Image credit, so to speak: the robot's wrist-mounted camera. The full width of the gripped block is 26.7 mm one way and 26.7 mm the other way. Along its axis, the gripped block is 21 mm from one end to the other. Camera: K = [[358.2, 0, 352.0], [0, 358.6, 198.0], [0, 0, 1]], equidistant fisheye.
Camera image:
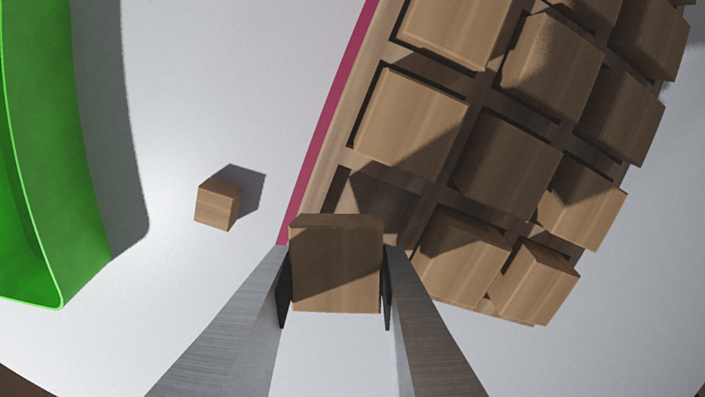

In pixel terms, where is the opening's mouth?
(363,218)

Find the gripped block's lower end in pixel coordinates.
(340,251)

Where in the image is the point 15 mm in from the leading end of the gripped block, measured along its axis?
(337,265)

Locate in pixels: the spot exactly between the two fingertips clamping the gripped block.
(338,261)

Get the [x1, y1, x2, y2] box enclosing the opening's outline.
[308, 163, 421, 267]

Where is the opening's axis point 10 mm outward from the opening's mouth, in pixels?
(364,231)

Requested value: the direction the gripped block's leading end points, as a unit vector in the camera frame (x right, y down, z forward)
[0.04, -0.13, 0.99]

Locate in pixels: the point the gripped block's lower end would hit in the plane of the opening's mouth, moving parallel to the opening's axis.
(341,238)

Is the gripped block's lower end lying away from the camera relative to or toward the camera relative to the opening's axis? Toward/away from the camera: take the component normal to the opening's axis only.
away

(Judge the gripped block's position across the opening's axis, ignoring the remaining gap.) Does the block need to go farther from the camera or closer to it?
Closer to the camera, by 8 mm.

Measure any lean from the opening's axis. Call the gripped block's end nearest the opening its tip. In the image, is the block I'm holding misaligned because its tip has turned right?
Yes

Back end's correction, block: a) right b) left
a

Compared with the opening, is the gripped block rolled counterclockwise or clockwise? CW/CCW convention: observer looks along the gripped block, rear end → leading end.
counterclockwise

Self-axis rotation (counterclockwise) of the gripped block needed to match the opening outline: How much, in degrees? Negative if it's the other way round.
-21

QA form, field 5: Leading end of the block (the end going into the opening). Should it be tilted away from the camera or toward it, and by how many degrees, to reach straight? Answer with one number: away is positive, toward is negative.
-13°

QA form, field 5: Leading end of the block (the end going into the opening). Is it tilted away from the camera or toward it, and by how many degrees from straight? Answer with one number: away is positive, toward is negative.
13°

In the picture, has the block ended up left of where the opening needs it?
Yes

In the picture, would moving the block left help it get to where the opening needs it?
No
